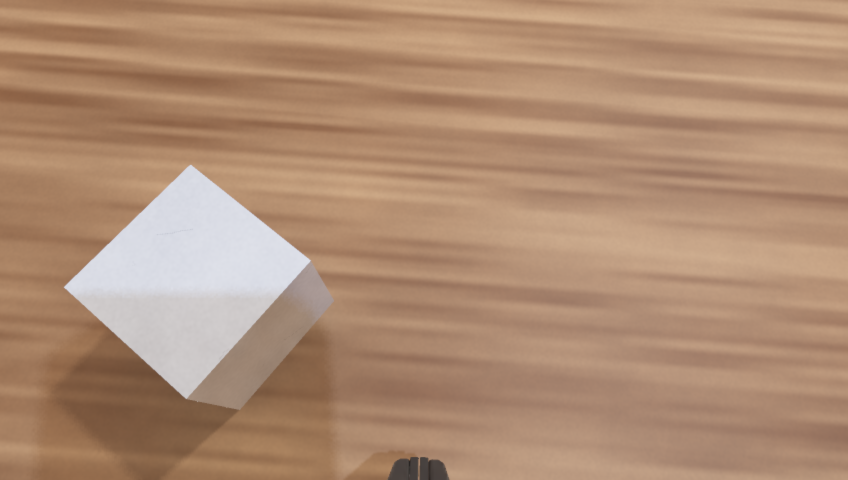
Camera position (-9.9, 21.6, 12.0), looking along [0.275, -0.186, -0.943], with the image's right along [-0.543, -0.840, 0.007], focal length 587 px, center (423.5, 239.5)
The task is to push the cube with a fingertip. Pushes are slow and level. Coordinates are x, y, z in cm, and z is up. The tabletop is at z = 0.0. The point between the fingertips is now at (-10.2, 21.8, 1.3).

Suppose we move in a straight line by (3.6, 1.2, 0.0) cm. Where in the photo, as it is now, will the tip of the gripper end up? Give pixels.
(258, 332)

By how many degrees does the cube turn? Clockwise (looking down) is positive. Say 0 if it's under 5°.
0
